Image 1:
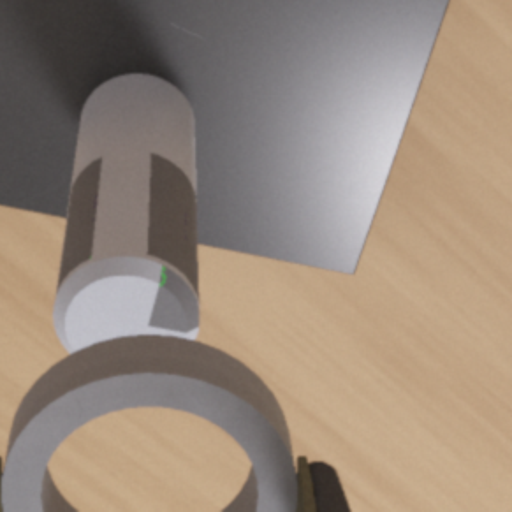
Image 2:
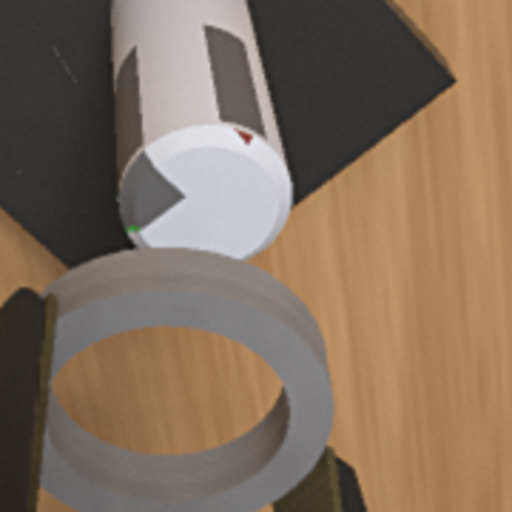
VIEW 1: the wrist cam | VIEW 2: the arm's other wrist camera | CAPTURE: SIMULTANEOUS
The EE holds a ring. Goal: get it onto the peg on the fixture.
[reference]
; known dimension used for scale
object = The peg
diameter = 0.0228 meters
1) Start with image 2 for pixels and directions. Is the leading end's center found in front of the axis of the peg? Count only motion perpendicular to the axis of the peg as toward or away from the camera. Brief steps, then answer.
Image 2: leading end at (167, 372), peg at (206, 208)
Image 1: leading end at (149, 451), peg at (125, 326)
Let g be the gap along the axis, d the offset away from image 2's camera, and s the offset to the right in image 2
s ≈ -7.0 mm
In image 2 it looks 17.9 mm out along the axis: 0.54 g + 0.84 d + 0.03 s = 17.9
In image 1 it looks 15.2 mm out along the axis: 0.63 g - 0.55 d + 0.55 s = 15.2
Solving: g = 31.4 mm, d = 1.4 mm
Answer: No
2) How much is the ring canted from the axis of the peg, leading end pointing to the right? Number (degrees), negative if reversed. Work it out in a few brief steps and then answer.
Leading end at (167, 372)
10 mm back along its center line: (167, 432)
If it were straight, that would be at (172, 429)
The difference has a component of 5.4 px to the left
At about 9.41 px/mm, that's 5.4 / 9.41 = 0.6 mm
Its tail end leans asin(0.6 / 10) = 3° that way, so its leading end points to the right
Answer: 3
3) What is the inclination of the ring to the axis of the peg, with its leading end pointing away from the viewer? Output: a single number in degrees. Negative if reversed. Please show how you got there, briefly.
Leading end at (167, 372)
10 mm back along its center line: (167, 432)
If it were straight, that would be at (172, 429)
The difference has a component of 2.3 px away from the viewer
At about 6.89 px/mm, that's 2.3 / 6.89 = 0.3 mm
Its tail end leans asin(0.3 / 10) = 2° that way, so its leading end points toward the viewer
Answer: -2
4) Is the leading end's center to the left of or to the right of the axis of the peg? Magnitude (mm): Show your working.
Leading end at (167, 372), peg at (206, 208)
Gap along the axis ≈ 31.4 mm
Pushed straight on, it lands at (154, 223)
Its miss has a component of 53.6 px to the left
Scale that way ≈ 7.68 px/mm
Offset = 53.6 / 7.68 = 7.0 mm
Answer: 7.0 mm left
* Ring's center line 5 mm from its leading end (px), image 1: (149, 480)
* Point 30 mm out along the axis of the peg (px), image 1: (117, 476)
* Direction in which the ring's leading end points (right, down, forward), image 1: [0.00, -0.34, 0.94]
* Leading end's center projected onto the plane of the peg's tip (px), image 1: (153, 296)
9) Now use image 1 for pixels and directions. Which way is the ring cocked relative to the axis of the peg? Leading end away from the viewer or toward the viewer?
Away
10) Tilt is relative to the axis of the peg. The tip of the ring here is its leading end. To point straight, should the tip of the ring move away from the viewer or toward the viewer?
toward
